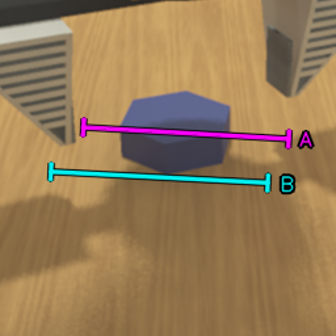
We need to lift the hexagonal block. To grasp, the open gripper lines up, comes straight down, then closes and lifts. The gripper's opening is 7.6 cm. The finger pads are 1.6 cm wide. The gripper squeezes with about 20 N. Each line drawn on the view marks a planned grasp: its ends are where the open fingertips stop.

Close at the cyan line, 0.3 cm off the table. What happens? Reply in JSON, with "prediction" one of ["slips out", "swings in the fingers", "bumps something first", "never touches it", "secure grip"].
{"prediction": "slips out"}
